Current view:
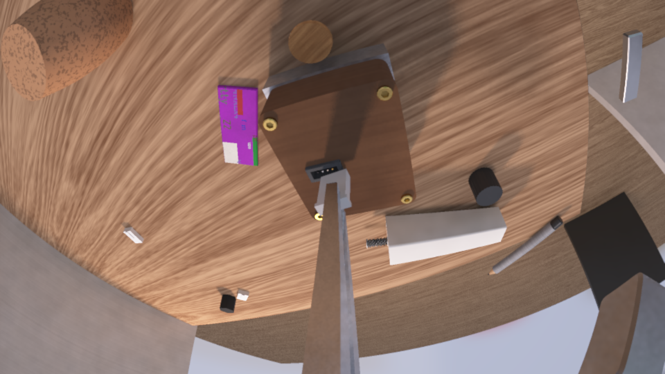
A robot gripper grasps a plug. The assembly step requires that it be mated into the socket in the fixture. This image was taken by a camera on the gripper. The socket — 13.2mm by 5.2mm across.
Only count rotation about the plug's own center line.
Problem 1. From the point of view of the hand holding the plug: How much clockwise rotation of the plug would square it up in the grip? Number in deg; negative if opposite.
+13.3
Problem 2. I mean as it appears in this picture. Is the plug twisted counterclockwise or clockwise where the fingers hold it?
Counterclockwise
